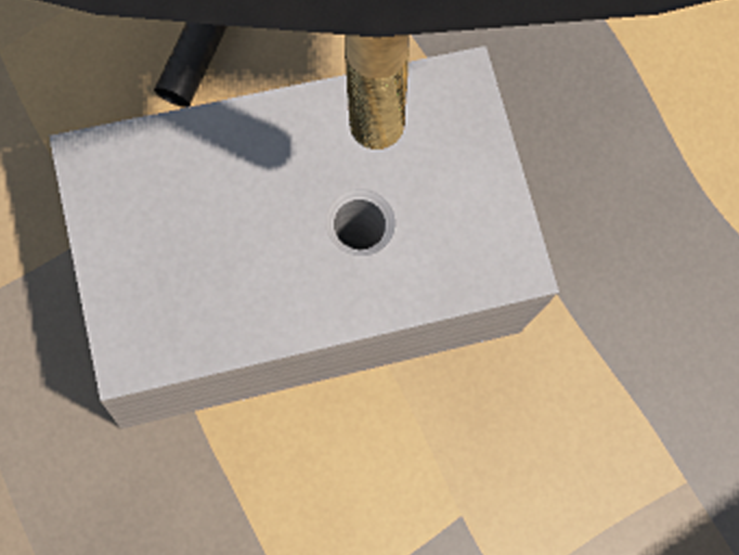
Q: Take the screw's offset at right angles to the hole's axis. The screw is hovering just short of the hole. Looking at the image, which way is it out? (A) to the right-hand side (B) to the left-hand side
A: B
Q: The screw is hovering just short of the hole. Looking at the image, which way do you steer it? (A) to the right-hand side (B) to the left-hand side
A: A
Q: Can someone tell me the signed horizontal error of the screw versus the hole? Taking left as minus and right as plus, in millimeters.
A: -1 mm
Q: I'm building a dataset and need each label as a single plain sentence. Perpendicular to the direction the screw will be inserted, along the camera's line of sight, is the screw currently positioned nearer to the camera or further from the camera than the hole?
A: It is positioned further from the camera.
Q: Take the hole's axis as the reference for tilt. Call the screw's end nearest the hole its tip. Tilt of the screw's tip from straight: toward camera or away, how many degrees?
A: Away, 1.5°
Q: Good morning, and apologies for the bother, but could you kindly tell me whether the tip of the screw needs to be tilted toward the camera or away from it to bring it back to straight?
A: Toward
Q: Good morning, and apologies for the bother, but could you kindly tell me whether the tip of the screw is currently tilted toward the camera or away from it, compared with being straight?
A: Away
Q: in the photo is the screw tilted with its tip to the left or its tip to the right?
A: right
